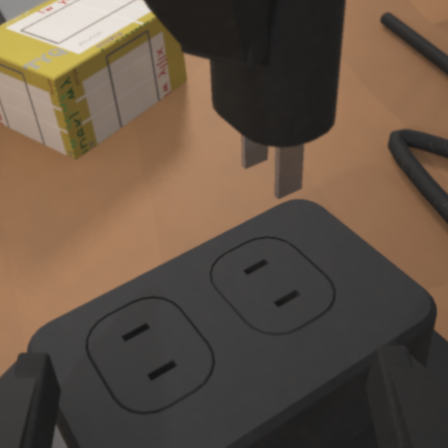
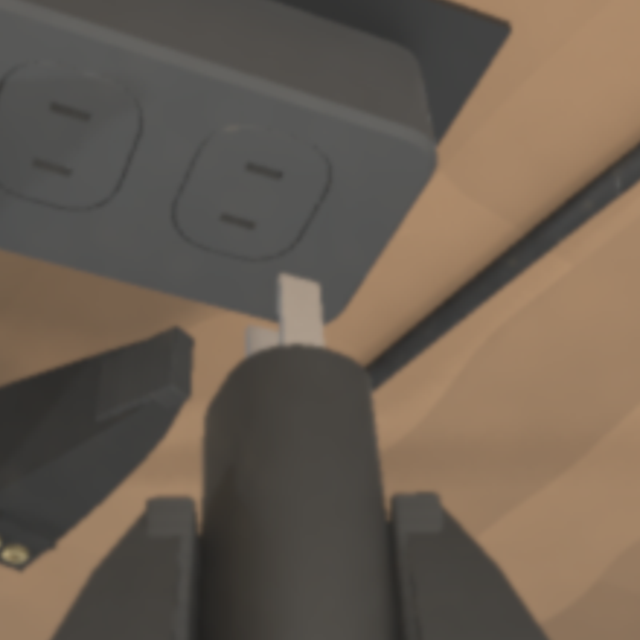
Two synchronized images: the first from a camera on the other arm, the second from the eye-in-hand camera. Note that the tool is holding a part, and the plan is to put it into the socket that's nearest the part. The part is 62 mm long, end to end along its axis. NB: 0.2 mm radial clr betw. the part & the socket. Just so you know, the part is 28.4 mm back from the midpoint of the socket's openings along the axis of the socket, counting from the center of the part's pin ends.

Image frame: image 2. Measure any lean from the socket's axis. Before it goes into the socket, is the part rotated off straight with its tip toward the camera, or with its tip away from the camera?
It's rotated with its tip toward the camera.

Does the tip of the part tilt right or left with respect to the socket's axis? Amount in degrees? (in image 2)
left, 1°

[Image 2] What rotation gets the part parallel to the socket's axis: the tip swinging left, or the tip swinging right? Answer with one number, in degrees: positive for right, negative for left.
1

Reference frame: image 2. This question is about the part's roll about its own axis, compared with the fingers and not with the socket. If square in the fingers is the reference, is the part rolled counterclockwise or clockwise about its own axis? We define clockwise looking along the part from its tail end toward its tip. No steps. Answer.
clockwise

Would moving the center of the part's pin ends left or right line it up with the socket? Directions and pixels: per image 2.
left

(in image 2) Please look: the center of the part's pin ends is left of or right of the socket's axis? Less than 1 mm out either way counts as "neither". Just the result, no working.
right

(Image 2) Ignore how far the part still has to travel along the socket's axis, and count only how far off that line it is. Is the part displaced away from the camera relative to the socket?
No

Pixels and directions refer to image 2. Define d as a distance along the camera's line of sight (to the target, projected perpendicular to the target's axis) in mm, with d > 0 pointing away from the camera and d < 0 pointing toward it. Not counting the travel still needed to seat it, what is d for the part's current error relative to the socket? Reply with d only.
-2.2
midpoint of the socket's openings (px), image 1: (271, 282)
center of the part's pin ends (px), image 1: (271, 178)
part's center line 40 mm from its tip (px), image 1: (273, 12)
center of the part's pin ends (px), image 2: (281, 305)
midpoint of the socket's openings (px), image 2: (250, 197)
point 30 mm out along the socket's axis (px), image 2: (248, 322)
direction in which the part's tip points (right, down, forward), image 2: [-0.02, -0.70, 0.71]
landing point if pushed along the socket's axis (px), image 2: (279, 187)
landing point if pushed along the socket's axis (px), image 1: (274, 265)

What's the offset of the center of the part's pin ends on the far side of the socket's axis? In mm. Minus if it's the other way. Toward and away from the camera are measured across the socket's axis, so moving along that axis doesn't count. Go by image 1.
5.5

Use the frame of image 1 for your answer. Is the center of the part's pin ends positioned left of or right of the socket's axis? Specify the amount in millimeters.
right, 0.9 mm

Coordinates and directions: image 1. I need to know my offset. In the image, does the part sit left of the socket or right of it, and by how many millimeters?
Right of it, 0.9 mm
